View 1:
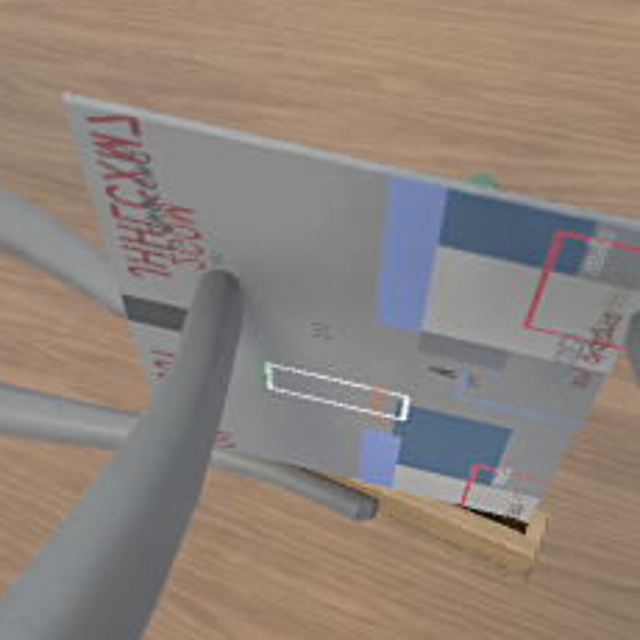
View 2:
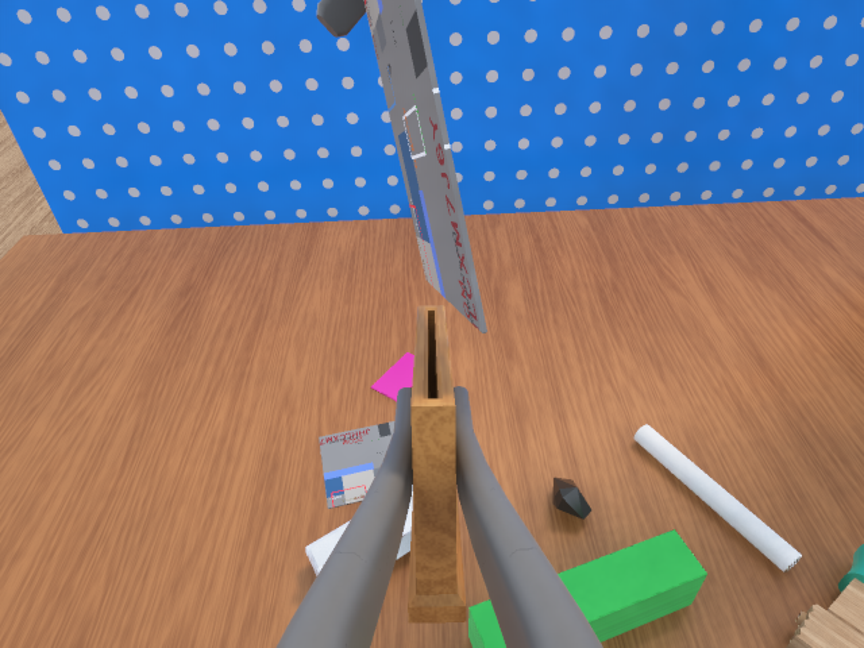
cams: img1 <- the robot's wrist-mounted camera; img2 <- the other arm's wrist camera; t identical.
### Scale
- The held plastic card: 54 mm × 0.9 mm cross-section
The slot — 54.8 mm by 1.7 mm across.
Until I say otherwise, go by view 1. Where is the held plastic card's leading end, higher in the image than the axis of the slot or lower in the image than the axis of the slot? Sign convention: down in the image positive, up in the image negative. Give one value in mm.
+4
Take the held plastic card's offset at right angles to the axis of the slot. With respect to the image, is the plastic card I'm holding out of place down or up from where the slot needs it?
down
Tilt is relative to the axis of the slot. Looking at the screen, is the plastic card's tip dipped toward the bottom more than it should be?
Yes
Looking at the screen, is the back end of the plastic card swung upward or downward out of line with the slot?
upward
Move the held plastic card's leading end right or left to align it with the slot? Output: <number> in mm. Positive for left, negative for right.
-1
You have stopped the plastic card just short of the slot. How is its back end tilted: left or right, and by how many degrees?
Right, 5°
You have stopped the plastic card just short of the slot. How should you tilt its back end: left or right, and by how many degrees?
Left, 5°
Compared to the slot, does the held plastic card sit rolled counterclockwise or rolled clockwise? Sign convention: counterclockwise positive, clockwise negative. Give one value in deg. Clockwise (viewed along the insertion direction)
+10
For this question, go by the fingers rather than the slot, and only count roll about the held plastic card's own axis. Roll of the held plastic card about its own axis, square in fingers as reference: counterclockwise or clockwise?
Clockwise
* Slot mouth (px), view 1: (357, 456)
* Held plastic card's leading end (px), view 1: (344, 474)
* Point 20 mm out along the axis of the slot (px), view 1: (347, 435)
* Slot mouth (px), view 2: (431, 342)
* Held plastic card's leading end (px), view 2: (450, 301)
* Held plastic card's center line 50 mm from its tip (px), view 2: (393, 36)
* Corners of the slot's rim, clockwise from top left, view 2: (427, 308), (434, 308), (438, 395), (427, 395)
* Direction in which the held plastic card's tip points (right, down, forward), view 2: [0.21, 0.95, 0.25]
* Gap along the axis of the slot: 9 mm
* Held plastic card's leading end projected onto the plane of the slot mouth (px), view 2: (450, 341)
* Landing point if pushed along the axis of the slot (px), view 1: (349, 482)
